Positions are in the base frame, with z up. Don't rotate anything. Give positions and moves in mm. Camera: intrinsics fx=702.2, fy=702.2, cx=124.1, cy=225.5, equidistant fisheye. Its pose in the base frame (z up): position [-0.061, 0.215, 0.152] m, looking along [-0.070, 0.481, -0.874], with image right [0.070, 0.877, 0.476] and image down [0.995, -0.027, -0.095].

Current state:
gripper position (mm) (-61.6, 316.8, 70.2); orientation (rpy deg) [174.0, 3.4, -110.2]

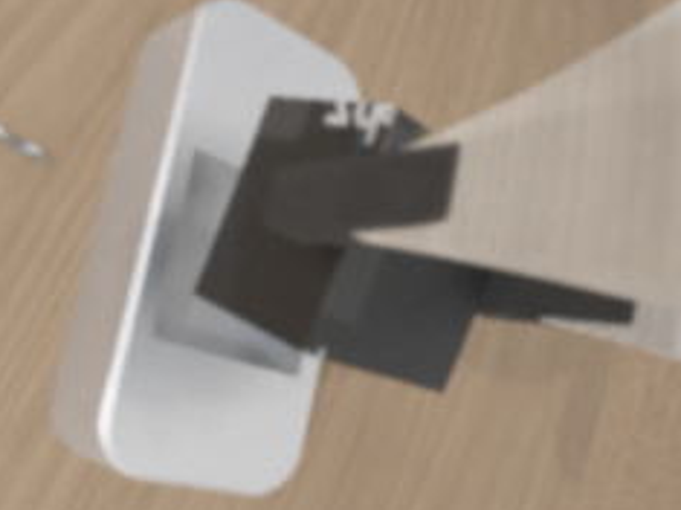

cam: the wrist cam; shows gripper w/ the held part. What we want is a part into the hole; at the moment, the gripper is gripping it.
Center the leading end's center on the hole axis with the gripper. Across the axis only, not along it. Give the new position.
(-53.8, 314.6, 70.2)
